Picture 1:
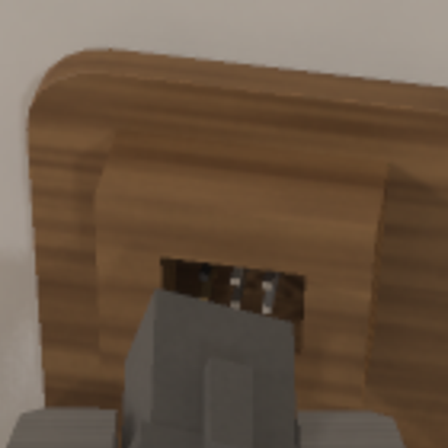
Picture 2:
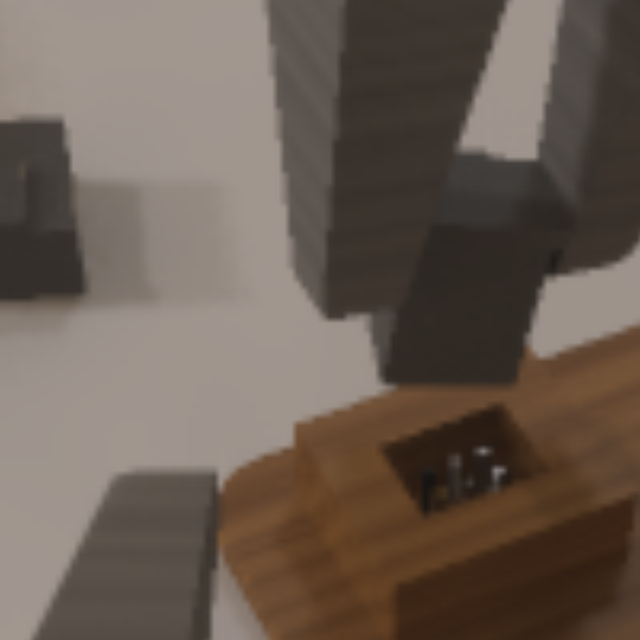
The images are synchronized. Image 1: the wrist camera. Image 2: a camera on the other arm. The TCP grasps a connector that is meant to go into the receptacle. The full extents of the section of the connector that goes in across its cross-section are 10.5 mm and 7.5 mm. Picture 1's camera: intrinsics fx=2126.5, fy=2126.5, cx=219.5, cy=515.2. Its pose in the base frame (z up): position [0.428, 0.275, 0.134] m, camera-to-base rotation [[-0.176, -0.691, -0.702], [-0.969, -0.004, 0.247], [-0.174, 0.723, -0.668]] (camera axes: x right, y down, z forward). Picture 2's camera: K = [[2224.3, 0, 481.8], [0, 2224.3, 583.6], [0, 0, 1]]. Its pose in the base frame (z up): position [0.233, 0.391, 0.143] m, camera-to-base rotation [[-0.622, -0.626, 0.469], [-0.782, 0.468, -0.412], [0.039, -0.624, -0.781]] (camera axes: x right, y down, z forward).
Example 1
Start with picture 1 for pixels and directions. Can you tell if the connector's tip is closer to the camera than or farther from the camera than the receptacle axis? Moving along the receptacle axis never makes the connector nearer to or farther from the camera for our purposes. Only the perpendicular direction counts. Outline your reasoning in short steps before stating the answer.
Picture 1: tip at (208, 338), receptacle at (232, 306)
Picture 2: tip at (439, 356), receptacle at (463, 458)
Let g be the gap along the axis, d the offset away from picture 1's camera, and s the offset to the right in picture 1
s ≈ -1.1 mm
In picture 1 it looks 2.7 mm out along the axis: 0.68 g + 0.74 d = 2.7
In picture 2 it looks 7.8 mm out along the axis: 0.67 g - 0.7 d + 0.24 s = 7.8
Solving: g = 8.1 mm, d = -3.8 mm
Answer: Closer
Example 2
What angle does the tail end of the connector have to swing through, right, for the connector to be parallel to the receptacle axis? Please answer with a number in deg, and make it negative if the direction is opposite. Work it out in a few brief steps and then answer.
Tip at (208, 338)
10 mm back along its center line: (207, 436)
If it were straight, that would be at (183, 433)
The difference has a component of 24.0 px right
At about 14.2 px/mm, that's 24.0 / 14.2 = 1.7 mm
Its tail end leans asin(1.7 / 10) = 10° that way, so its tip points left
Answer: -10
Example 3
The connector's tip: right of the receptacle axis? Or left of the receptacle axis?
Left
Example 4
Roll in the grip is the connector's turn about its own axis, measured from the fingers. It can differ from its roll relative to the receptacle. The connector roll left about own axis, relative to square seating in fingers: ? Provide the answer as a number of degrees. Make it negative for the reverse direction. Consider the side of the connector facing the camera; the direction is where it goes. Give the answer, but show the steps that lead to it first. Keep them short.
Across its tip, its midline runs from (140, 321) to (275, 355)
Square in the fingers, that would run from (137, 338) to (279, 339)
So it's rolled about 18° right
Answer: -18
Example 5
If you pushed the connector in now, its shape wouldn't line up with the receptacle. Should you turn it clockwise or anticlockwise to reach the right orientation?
Turn it anticlockwise.
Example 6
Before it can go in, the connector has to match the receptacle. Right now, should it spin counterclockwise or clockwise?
counterclockwise
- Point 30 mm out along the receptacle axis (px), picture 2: (478, 167)
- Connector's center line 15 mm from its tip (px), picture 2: (476, 202)
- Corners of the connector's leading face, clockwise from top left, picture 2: (366, 321), (496, 325), (513, 391), (380, 388)
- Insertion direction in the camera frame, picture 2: [-0.04, 0.62, 0.78]
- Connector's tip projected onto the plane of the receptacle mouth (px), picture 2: (437, 427)
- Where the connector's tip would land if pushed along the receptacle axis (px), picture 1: (227, 267)
